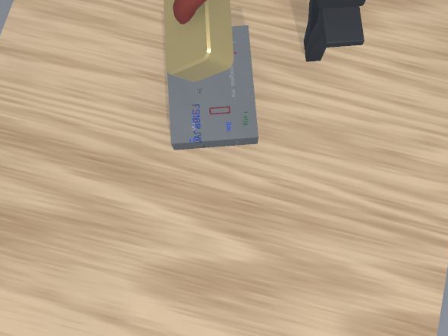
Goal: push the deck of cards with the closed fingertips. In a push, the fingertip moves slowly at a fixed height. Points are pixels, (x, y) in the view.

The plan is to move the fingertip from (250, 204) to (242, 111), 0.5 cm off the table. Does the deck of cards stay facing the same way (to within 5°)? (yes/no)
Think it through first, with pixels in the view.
In the view, it goes mostly up.
The center of mass is at (211, 87).
The push's line passes right of the center of mass.
Pushing up, right of the center of mass, turns it counterclockwise.
Answer: no
